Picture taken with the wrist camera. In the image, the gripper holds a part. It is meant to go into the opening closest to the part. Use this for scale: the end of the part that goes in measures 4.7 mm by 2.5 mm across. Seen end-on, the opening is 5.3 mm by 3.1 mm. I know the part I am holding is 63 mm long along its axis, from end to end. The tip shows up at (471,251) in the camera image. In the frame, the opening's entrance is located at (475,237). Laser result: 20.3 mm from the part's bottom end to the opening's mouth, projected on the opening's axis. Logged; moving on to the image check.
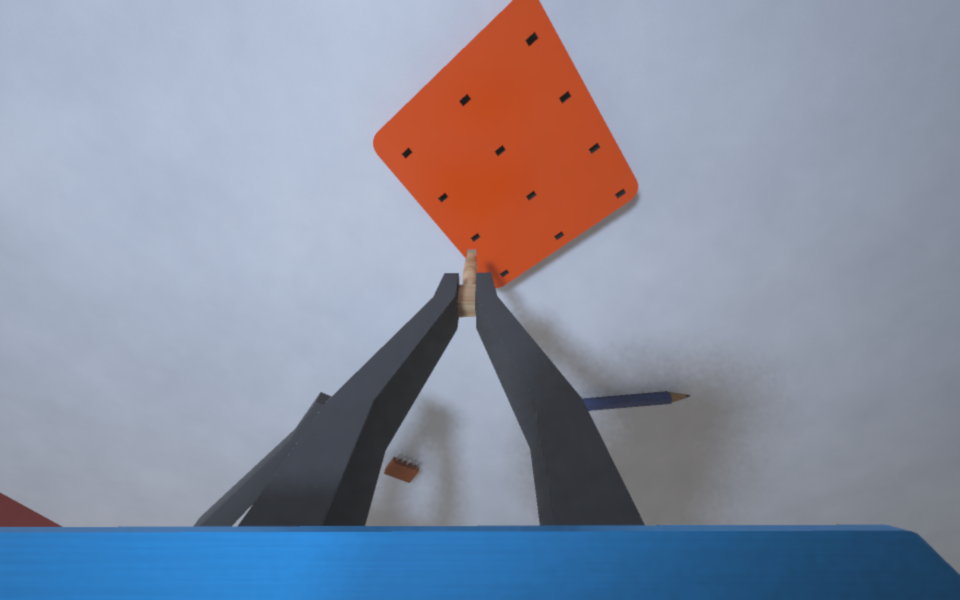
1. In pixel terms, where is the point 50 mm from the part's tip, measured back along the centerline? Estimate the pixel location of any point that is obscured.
(468,293)

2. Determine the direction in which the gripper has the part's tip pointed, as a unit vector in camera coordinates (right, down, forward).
[0.01, -0.48, 0.88]

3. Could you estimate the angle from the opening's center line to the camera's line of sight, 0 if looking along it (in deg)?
19 degrees

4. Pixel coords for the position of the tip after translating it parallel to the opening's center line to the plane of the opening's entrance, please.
(473,239)

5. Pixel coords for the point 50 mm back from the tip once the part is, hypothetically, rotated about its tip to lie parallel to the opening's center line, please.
(468,293)

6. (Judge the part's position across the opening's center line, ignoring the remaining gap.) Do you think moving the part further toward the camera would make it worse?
No

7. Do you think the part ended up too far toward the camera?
No

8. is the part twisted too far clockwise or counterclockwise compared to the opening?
clockwise

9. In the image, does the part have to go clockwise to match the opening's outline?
No.

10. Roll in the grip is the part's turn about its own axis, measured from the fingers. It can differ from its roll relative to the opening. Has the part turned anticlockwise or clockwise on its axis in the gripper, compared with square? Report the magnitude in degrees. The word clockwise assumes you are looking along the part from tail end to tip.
Can't tell exactly from this view: probably between 9 degrees clockwise and 22 degrees anticlockwise. A closer look or another angle would help.
